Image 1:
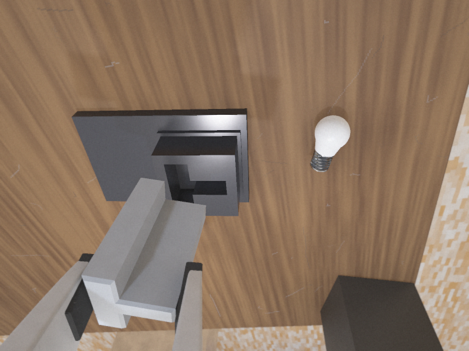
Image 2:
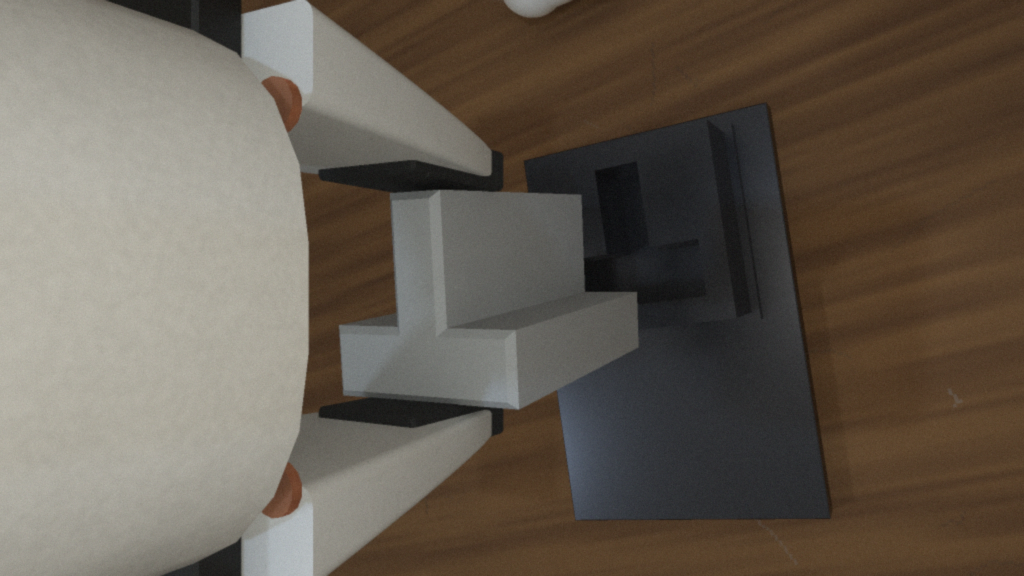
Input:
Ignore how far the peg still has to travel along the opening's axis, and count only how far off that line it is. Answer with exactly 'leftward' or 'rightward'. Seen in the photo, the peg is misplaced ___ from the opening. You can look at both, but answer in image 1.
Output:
leftward
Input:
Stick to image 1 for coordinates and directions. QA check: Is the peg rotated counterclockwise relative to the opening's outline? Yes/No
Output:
No
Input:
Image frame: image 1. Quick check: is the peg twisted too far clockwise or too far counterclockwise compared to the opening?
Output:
clockwise
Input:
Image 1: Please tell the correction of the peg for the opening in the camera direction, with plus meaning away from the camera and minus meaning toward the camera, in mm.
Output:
+4.3 mm
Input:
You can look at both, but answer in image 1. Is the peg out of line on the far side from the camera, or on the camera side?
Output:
On the camera side, 4.3 mm.
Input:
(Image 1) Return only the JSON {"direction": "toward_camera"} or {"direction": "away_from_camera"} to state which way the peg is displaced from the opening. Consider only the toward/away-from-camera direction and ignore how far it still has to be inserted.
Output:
{"direction": "toward_camera"}
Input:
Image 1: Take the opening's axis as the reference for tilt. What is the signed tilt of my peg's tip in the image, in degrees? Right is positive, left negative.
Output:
3.6°
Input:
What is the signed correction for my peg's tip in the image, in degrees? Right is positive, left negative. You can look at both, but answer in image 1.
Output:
-3.6°
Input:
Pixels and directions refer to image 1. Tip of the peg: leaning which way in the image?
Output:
Right
